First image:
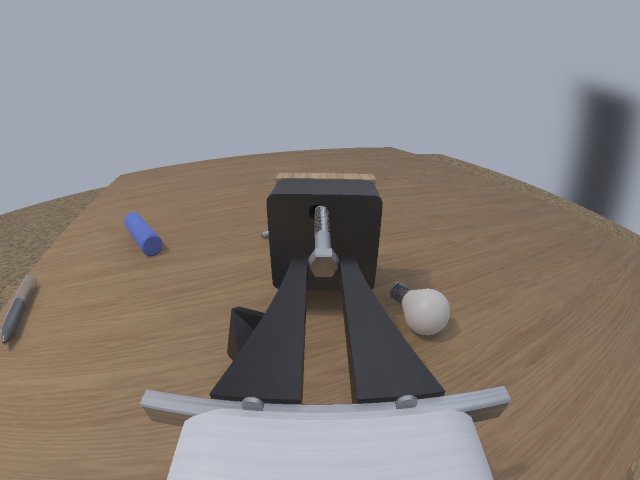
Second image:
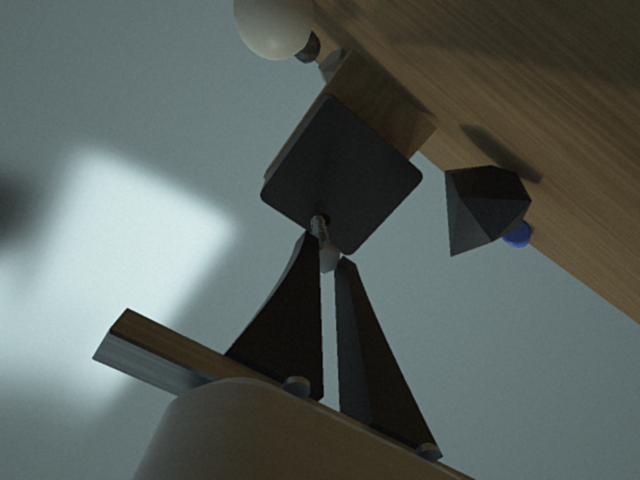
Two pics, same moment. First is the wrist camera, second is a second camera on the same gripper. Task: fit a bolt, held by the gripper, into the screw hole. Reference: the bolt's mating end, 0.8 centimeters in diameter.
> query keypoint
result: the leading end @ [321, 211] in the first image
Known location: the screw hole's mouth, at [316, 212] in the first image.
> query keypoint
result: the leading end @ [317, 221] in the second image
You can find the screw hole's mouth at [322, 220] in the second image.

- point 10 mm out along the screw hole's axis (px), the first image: [315, 218]
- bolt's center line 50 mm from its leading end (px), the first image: [323, 262]
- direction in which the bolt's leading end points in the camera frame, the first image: [-0.01, -0.56, 0.83]
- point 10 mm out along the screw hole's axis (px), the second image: [323, 228]
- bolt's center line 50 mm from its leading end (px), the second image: [324, 258]
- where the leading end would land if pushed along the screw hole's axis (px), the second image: [317, 219]
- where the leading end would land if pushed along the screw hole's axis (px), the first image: [321, 210]
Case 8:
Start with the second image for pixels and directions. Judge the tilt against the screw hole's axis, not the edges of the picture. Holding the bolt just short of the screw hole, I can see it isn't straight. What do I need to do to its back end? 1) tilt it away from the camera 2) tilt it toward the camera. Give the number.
1
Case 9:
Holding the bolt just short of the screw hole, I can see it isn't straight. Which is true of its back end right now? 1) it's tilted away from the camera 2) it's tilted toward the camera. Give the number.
2
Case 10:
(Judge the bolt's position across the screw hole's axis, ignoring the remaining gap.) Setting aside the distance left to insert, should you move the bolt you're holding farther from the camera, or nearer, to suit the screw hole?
Farther
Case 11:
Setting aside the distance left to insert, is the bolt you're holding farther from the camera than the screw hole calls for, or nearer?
Nearer
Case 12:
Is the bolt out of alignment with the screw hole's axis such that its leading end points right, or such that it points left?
left
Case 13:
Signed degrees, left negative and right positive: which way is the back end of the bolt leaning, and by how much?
+2°
